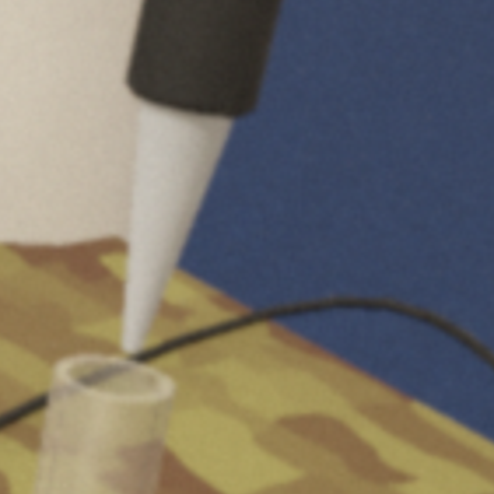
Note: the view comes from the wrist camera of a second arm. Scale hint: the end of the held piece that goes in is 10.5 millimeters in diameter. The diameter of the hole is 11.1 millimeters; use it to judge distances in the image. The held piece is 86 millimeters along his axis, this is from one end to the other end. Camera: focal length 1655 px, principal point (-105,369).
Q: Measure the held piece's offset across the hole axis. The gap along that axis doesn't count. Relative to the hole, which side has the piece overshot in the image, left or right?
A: Right
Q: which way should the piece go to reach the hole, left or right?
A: left
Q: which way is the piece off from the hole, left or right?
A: right
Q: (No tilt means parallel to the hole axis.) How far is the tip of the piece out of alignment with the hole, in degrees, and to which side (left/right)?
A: 2.4 degrees, left
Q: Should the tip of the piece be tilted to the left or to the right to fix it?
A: The tip should be tilted to the right.
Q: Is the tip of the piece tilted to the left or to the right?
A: The tip is tilted to the left.
